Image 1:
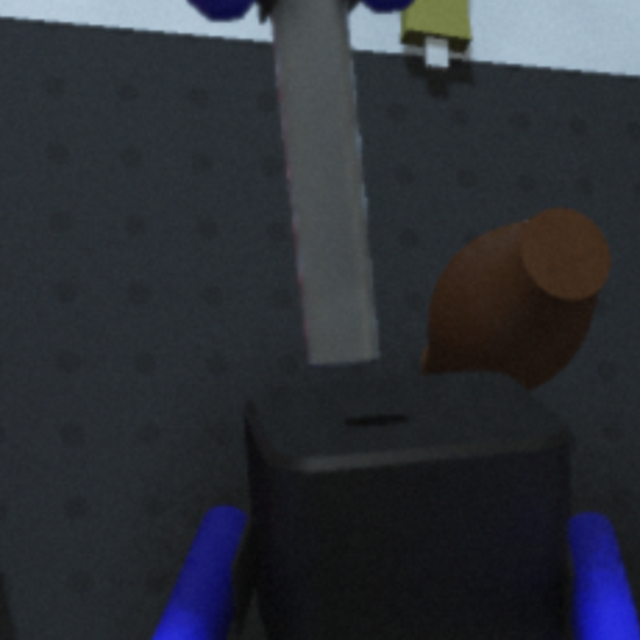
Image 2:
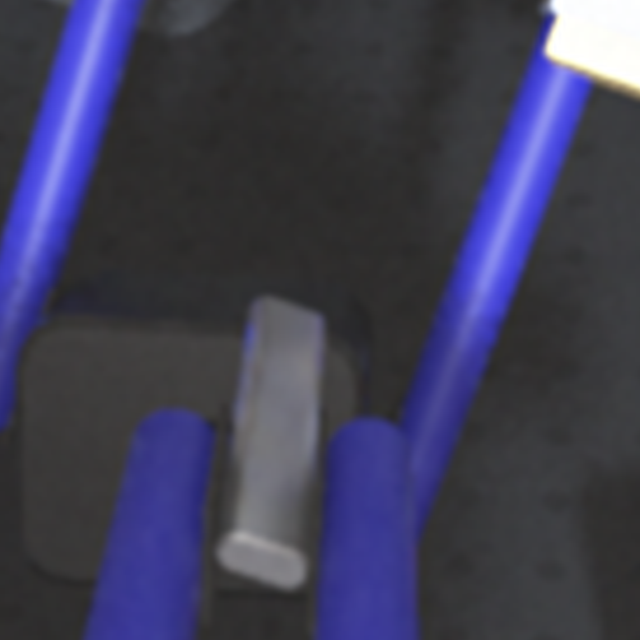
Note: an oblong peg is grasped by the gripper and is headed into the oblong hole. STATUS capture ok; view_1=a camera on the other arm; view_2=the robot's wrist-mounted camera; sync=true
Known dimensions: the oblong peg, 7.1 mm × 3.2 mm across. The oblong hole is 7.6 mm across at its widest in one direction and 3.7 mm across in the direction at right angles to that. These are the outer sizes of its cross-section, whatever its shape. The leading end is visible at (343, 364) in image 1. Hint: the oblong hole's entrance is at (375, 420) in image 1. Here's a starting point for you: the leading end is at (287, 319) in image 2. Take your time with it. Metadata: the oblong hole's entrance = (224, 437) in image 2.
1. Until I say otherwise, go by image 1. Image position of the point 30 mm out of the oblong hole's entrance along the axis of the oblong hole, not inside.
(370, 137)
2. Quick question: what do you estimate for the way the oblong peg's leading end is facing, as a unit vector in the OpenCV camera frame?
[0.09, 0.95, 0.28]
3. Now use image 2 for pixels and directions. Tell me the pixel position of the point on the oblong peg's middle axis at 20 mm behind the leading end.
(278, 411)
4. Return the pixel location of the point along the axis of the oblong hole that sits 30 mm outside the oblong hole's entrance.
(192, 524)
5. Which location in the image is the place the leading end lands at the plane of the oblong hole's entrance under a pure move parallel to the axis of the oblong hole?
(294, 298)
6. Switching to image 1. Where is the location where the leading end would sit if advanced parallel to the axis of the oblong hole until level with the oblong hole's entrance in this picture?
(347, 469)
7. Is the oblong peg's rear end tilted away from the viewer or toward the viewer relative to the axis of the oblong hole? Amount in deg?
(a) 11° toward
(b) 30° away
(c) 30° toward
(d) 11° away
d
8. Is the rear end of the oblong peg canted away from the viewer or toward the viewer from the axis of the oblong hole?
away
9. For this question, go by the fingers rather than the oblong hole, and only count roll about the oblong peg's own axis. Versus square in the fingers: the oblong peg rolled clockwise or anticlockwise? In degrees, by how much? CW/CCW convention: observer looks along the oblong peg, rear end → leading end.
18° clockwise
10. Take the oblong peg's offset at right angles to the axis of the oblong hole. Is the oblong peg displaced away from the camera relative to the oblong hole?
No
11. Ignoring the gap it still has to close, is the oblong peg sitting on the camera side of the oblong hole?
Yes
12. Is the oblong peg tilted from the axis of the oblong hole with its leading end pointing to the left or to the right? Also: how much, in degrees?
4° right
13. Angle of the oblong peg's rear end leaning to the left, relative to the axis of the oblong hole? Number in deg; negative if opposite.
4
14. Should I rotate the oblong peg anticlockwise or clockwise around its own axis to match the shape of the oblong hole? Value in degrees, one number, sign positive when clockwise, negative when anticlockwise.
-18
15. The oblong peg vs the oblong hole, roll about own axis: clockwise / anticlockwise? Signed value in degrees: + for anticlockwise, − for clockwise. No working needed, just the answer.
-18
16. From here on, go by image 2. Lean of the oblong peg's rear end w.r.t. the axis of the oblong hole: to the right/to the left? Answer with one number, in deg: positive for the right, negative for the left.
1
